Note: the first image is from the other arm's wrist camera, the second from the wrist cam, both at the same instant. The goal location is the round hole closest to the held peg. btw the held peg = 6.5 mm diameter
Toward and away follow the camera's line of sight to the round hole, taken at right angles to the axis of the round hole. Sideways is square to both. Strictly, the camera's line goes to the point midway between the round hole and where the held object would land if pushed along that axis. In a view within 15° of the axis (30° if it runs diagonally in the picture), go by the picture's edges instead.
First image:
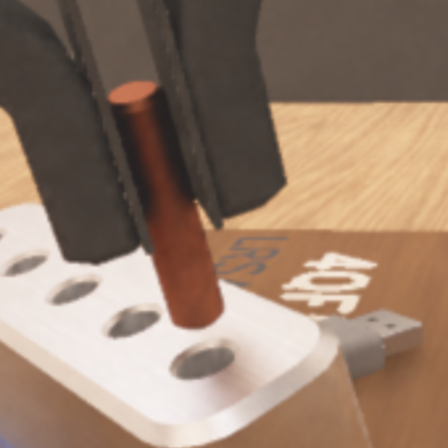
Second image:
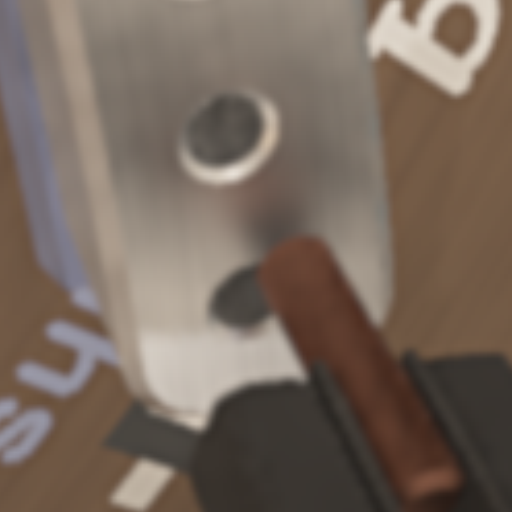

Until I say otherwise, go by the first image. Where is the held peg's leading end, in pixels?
[199, 318]
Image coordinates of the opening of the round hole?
[203, 358]
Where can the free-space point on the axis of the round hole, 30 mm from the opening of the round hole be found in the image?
[110, 110]
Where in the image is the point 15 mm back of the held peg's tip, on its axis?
[166, 206]
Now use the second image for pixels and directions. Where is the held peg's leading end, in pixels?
[291, 260]
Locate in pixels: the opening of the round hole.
[252, 302]
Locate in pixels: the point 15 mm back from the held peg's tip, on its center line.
[356, 381]
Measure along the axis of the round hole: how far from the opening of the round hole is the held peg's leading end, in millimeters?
2.1 mm
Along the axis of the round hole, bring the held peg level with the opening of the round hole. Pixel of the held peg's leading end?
[283, 247]
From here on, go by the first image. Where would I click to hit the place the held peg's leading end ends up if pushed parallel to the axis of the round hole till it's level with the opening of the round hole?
[205, 333]
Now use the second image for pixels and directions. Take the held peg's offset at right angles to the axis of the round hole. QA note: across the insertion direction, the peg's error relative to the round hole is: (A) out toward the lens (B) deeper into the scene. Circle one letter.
A
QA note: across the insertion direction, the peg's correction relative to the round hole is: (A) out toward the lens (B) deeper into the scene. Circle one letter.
B
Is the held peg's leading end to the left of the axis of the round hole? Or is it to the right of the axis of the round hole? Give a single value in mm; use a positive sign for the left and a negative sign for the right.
-4.5
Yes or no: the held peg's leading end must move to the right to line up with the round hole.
no
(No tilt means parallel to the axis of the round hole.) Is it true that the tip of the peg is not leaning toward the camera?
No
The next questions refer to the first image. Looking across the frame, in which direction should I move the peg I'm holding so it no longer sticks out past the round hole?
To the left.
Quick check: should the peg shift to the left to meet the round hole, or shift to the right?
It should shift to the left.
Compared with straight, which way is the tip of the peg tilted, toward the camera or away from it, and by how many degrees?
Away from the camera, 7°
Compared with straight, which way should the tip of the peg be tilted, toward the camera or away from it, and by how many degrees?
Toward the camera, 7°
